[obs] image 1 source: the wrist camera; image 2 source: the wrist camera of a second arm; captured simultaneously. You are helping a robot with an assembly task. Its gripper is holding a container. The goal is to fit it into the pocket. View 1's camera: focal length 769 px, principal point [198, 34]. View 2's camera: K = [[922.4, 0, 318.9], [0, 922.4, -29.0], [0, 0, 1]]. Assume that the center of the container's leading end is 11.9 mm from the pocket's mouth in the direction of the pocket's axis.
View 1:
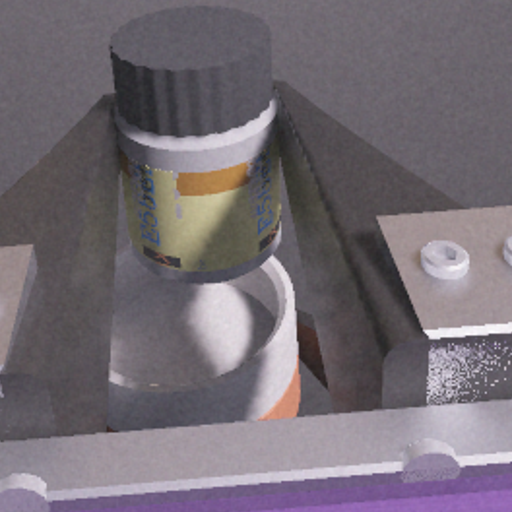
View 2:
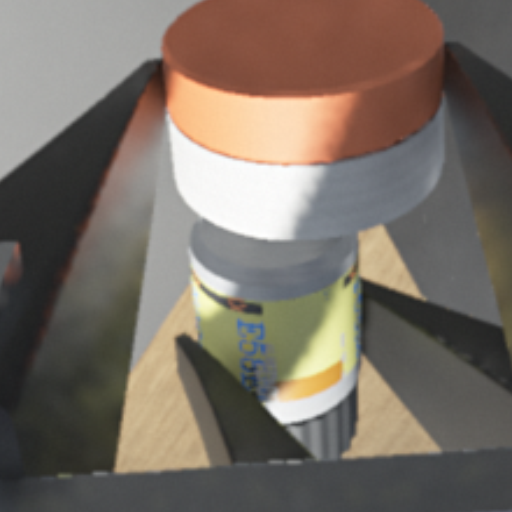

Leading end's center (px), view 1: [205, 239]
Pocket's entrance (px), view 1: [180, 300]
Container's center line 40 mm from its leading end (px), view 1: [191, 51]
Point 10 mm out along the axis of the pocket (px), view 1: [174, 259]
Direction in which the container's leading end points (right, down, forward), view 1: [0.07, 0.92, 0.39]
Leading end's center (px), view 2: [273, 222]
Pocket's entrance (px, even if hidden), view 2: [309, 156]
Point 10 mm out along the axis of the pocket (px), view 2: [311, 206]
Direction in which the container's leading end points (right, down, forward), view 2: [-0.03, -0.94, -0.33]
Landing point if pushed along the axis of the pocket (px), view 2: [269, 162]
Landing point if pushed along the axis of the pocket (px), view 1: [211, 288]
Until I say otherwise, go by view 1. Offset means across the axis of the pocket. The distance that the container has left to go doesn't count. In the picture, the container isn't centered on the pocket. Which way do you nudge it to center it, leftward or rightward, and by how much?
Leftward, 6.4 mm
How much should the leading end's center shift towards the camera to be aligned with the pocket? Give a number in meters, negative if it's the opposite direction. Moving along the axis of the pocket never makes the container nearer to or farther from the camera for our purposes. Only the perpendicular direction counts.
0.0022
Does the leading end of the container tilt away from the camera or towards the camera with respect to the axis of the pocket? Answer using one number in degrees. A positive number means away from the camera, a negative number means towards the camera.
1
